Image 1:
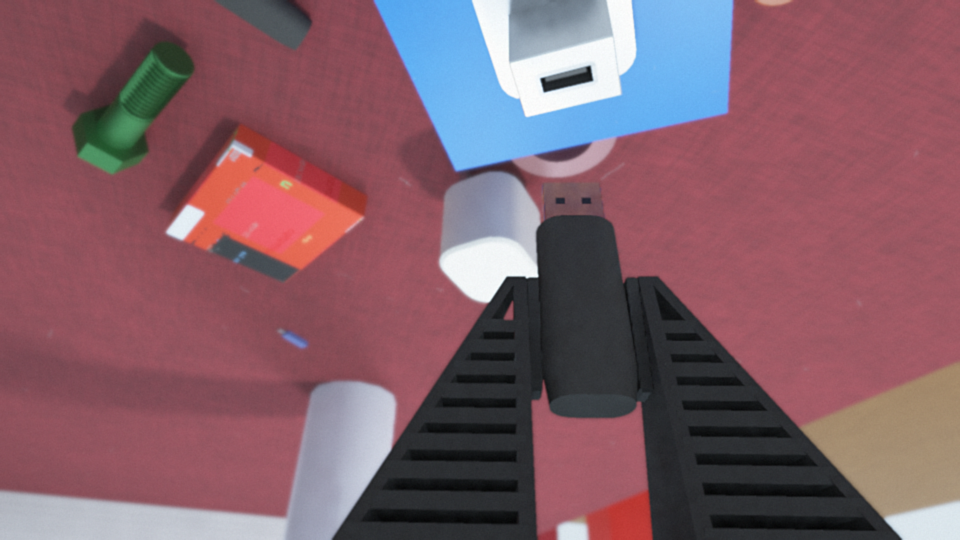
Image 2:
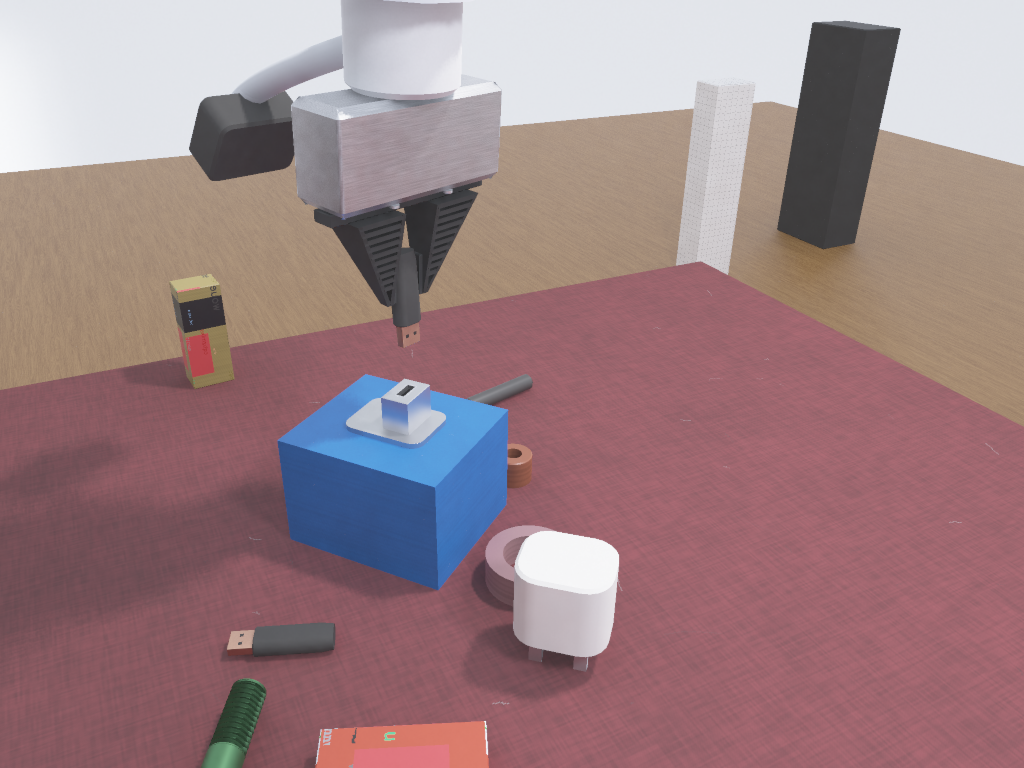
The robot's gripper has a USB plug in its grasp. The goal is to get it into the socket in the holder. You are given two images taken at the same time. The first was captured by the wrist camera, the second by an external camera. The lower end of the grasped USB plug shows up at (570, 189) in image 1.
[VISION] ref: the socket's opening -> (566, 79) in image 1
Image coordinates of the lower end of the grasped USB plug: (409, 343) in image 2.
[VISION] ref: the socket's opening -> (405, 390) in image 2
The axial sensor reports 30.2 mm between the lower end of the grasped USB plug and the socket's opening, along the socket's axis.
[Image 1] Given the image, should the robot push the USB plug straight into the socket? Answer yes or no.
No. Swing the USB plug's back end 3 deg away from the camera, pivoting on its tip. Roll it 16 deg counterclockwise, as seen from its back end. Shift the USB plug 2 mm right and 5 mm toward the camera. Then guide it straight in.
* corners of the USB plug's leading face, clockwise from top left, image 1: (542, 181), (600, 181), (597, 197), (541, 197)
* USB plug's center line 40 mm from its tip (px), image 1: (587, 353)
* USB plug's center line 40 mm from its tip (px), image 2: (402, 270)
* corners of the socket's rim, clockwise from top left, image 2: (396, 394), (407, 384), (415, 386), (403, 396)
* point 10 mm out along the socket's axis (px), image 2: (405, 374)
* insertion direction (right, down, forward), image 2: [-0.02, 0.88, 0.48]
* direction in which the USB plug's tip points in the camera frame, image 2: [0.03, 0.90, 0.44]
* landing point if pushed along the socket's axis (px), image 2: (411, 394)
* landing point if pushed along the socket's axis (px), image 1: (561, 97)
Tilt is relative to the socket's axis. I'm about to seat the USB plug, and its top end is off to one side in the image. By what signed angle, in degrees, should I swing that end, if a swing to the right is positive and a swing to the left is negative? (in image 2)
2°
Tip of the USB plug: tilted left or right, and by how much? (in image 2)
Right by 2°
